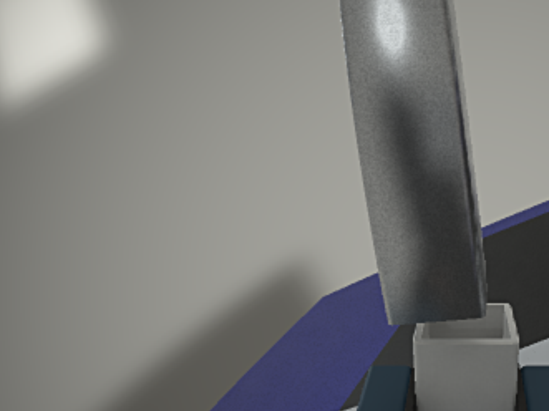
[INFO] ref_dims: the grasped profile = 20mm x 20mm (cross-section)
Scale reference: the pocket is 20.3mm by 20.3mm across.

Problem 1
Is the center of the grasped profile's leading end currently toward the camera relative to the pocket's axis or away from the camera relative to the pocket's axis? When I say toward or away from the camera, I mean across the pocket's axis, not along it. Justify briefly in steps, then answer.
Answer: Tip at (441, 303), pocket at (466, 320)
Gap along the axis ≈ 8.5 mm
Pushed straight in, it lands at (442, 338)
Its miss has a component of 17.2 px toward the camera
Scale that way ≈ 1.81 px/mm
Offset = 17.2 / 1.81 = 9.5 mm
Final answer: Toward

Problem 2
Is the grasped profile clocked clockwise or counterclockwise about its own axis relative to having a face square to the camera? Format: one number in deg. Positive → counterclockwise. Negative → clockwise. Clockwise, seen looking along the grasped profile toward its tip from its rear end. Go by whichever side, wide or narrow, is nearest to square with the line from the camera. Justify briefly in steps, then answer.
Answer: Across its tip, its midline runs from (396, 306) to (486, 299)
Square to the camera, that would run from (396, 309) to (486, 296)
So it's rolled about 10° clockwise
Final answer: -10

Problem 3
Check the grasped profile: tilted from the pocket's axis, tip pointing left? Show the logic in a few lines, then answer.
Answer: Tip at (441, 303)
50 mm back along its center line: (408, 68)
If it were straight, that would be at (438, 65)
The difference has a component of 29.6 px left
At about 5.07 px/mm, that's 29.6 / 5.07 = 5.8 mm
Its rear end leans asin(5.8 / 50) = 7° that way, so its tip points right
Final answer: No

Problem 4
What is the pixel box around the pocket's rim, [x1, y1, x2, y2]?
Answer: [420, 304, 511, 338]

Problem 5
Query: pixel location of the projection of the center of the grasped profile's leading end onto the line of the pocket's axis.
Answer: (466, 287)
